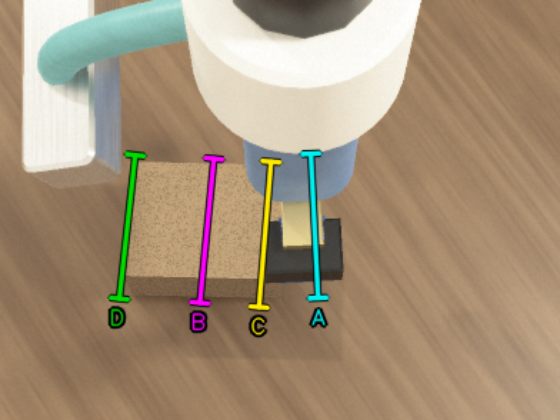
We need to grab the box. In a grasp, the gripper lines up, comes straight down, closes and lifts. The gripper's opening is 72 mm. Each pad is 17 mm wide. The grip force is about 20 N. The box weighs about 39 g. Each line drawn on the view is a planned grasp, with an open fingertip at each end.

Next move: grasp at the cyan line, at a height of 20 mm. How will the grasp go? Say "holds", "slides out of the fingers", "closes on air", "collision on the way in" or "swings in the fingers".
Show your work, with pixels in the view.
Open fingertips: [310, 153] and [318, 297]
Way in: clear.
Between the pads: nothing. They close 5 mm to the side of it.
Answer: closes on air
